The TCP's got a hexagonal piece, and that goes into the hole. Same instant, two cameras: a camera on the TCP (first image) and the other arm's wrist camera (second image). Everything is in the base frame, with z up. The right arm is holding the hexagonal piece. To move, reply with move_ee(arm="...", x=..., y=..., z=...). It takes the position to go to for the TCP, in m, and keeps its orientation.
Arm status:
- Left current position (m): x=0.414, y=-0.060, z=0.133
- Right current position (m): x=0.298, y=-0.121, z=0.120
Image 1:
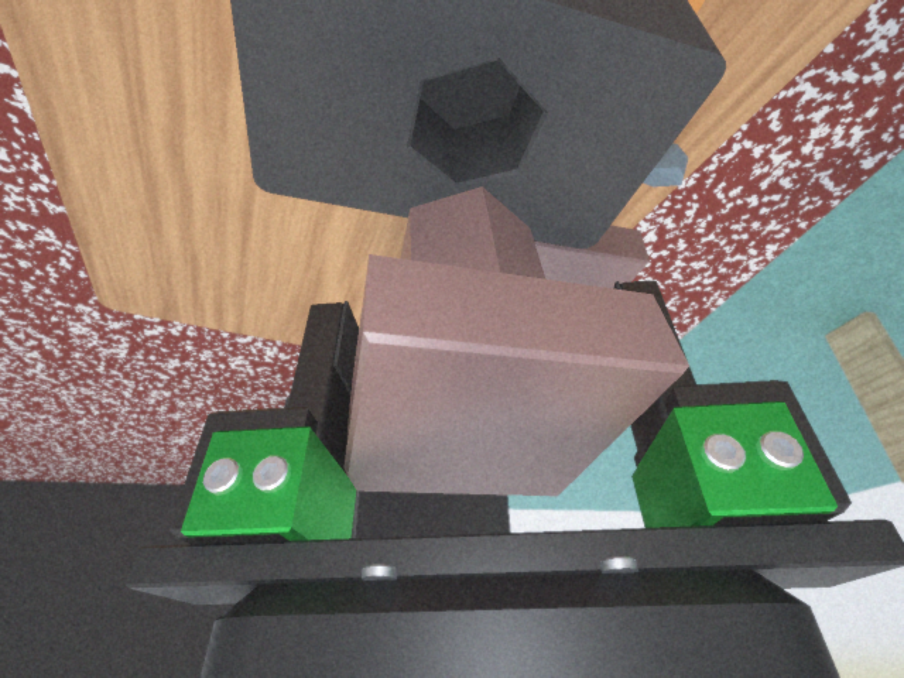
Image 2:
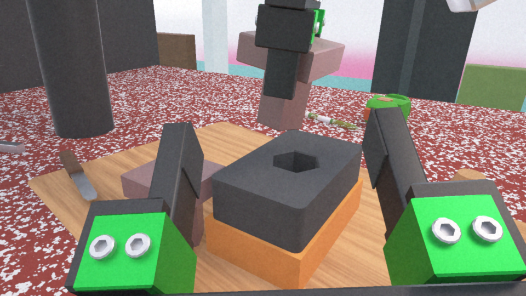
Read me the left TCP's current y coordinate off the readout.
-0.060 m
